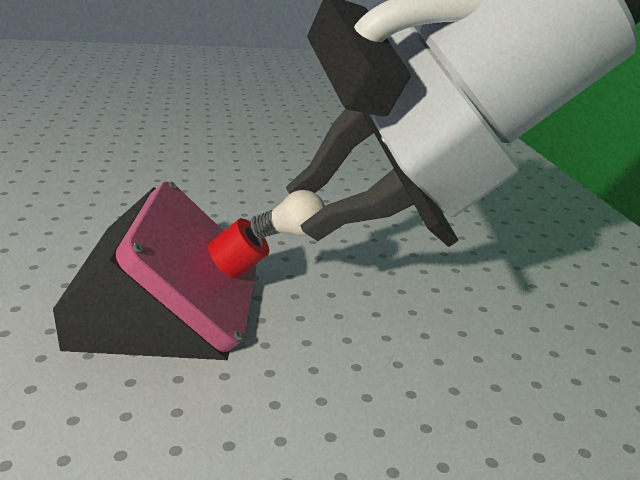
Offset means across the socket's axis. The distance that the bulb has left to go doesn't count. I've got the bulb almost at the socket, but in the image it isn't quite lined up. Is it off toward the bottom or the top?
top
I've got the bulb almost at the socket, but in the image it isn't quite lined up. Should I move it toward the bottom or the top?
bottom
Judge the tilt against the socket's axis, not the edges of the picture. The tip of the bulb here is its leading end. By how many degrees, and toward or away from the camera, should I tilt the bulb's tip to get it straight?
7 degrees, toward the camera.
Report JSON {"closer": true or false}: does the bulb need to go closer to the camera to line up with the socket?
{"closer": false}
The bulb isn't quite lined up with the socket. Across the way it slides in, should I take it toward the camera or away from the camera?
away
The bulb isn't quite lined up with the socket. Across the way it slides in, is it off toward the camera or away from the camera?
toward
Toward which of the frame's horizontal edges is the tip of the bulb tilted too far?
Toward the top edge
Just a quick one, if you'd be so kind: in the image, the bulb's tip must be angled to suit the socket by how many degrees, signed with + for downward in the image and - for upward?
+19°
